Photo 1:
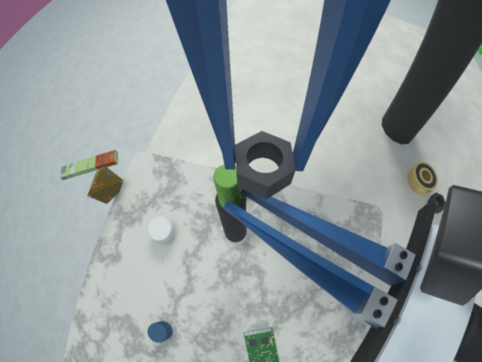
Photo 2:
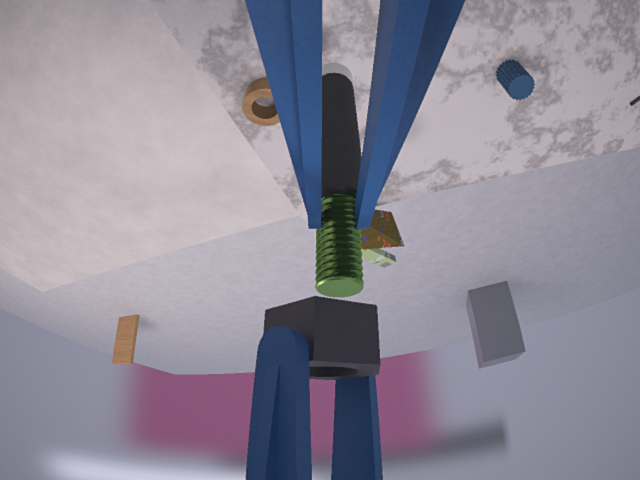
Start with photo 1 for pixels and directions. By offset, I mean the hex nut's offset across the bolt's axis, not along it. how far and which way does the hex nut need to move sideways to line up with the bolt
18.8 mm left
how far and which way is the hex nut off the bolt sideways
18.8 mm right
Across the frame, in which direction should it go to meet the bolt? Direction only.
left
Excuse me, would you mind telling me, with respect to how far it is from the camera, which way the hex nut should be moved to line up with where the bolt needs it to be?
Farther from the camera
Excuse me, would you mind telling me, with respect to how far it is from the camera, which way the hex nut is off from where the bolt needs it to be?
Too near the camera
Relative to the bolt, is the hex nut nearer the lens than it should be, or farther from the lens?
Nearer
